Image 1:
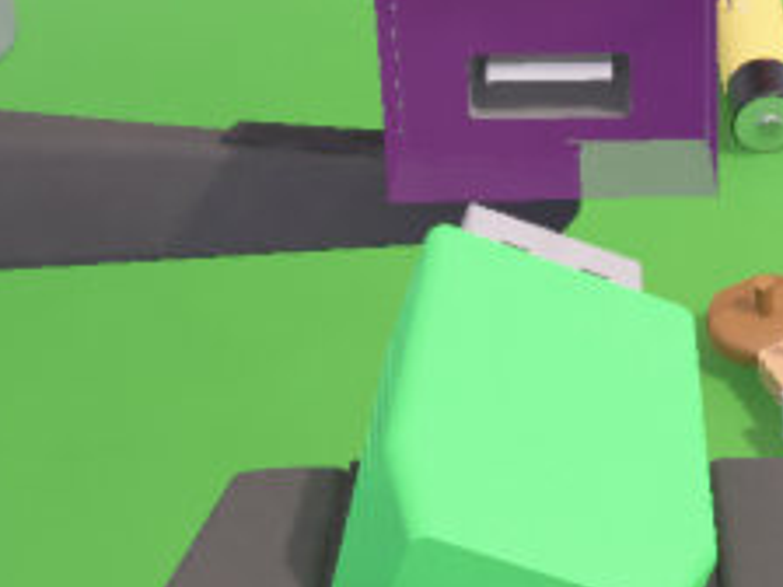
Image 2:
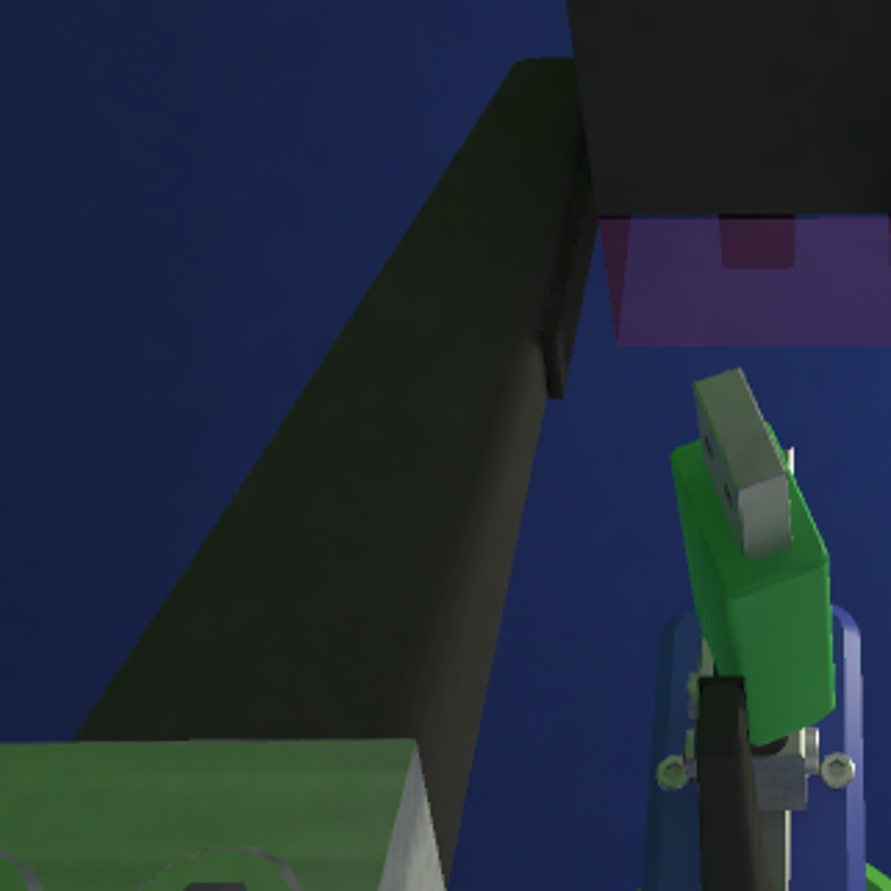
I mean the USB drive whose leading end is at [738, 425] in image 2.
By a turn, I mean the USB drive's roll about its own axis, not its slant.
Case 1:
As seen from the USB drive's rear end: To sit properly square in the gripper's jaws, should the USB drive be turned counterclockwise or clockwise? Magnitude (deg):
Counterclockwise, 21.5°

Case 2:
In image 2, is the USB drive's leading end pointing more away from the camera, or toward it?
Toward

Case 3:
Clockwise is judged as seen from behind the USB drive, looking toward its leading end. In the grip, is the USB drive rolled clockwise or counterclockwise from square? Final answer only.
Clockwise

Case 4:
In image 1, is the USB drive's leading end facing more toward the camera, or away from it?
Away
